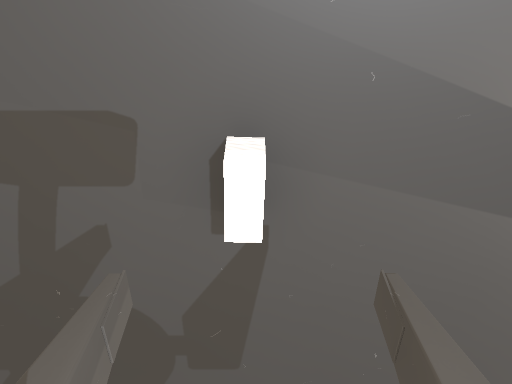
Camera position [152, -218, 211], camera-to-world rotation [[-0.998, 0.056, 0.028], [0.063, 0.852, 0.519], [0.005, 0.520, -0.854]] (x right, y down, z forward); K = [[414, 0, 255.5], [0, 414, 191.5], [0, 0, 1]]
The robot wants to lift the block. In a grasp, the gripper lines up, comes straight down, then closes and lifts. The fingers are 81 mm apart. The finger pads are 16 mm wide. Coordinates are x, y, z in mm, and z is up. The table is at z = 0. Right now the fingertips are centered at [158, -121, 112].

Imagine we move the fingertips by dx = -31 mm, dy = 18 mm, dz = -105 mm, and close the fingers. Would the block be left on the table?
Yes.
